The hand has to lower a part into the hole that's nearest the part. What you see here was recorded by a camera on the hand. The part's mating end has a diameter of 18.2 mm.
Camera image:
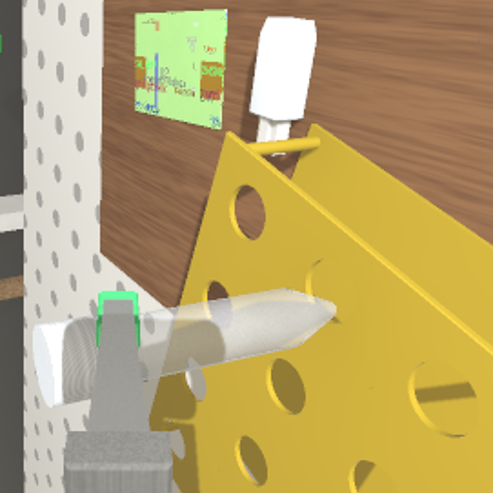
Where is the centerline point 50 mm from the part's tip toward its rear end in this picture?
(189, 337)
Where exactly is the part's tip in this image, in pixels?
(331, 309)
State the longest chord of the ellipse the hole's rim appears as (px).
66 px
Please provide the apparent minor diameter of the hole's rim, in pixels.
47 px
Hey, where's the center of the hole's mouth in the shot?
(329, 291)
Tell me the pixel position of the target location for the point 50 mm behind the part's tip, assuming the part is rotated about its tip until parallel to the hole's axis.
(198, 344)
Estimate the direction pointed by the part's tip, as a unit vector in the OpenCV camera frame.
[0.93, -0.14, 0.34]
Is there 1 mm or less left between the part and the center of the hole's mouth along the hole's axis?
Yes
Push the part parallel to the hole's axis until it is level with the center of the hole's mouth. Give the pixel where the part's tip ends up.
(332, 308)
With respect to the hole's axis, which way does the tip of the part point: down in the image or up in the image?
Down
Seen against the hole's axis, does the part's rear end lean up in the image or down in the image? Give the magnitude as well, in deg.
Up, 3°
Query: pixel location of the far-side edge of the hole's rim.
(307, 297)
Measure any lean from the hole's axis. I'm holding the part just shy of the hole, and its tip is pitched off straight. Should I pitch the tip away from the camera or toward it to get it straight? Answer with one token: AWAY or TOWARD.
AWAY
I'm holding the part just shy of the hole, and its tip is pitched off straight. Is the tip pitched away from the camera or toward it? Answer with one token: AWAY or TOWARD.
TOWARD
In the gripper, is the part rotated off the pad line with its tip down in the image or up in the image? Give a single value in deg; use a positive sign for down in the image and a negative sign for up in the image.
0
